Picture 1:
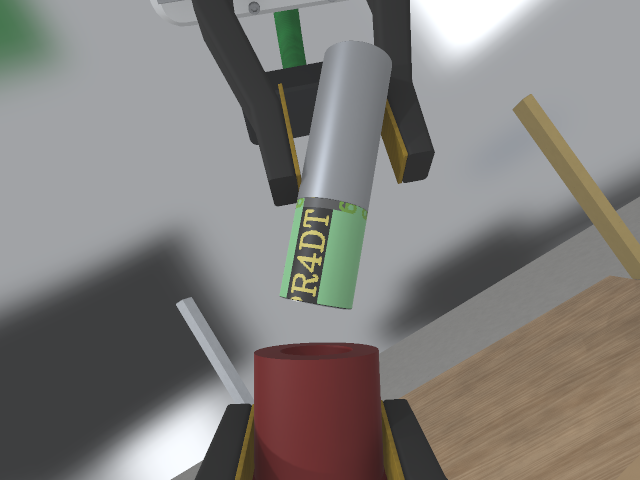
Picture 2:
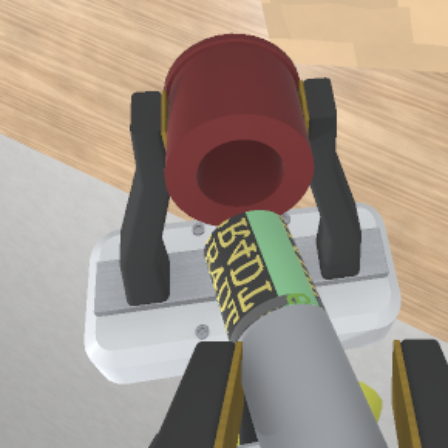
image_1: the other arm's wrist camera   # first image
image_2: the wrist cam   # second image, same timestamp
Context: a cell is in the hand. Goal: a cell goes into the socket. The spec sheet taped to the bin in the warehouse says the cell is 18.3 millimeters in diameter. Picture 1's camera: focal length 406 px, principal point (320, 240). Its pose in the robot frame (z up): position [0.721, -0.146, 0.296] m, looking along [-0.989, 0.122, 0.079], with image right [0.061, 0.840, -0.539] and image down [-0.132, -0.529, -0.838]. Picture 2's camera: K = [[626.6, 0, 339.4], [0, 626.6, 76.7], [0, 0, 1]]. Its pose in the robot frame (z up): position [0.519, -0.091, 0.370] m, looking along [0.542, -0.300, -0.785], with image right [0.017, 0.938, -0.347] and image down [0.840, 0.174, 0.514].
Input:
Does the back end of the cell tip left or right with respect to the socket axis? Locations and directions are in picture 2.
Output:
right

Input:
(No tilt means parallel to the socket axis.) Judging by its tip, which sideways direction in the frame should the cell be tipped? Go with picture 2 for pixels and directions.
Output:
Right

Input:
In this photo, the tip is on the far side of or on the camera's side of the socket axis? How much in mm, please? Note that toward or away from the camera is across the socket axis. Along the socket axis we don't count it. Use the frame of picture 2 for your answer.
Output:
far side, 8 mm

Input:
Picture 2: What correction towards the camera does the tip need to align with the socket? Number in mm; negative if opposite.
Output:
+8
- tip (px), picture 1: (315, 303)
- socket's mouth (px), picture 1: (316, 349)
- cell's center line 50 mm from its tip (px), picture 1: (348, 113)
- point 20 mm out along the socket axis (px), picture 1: (314, 273)
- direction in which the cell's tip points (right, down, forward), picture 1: [-0.17, 0.98, -0.12]
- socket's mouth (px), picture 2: (241, 174)
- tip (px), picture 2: (246, 241)
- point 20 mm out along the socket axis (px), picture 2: (247, 242)
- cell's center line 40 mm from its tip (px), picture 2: (312, 418)
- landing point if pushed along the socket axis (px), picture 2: (243, 201)
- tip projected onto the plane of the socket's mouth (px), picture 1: (316, 354)

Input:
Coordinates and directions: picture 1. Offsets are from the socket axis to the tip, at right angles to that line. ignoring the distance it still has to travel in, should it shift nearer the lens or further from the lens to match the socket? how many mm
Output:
further from the lens, 8 mm

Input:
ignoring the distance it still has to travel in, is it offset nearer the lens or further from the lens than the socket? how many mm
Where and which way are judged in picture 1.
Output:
nearer the lens, 8 mm
